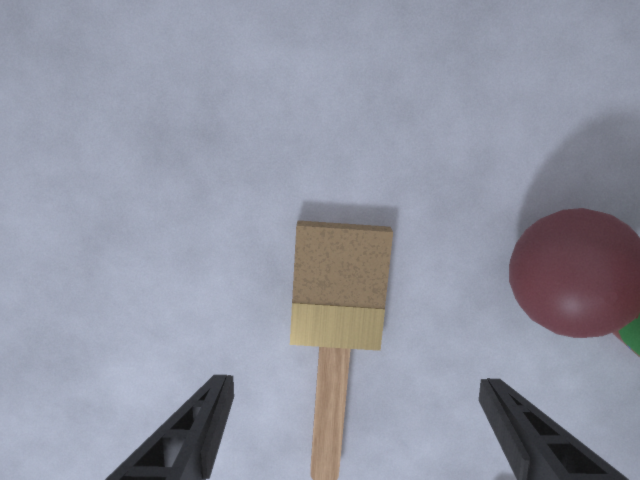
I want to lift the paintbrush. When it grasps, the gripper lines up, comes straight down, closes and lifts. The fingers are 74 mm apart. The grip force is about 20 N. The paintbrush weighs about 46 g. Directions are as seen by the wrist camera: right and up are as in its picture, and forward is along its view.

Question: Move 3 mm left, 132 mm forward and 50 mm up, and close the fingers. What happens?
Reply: It's held firmly, and lifts cleanly.

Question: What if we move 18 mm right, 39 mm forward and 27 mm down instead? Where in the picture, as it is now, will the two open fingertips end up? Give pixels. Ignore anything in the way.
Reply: [299, 427] and [495, 430]
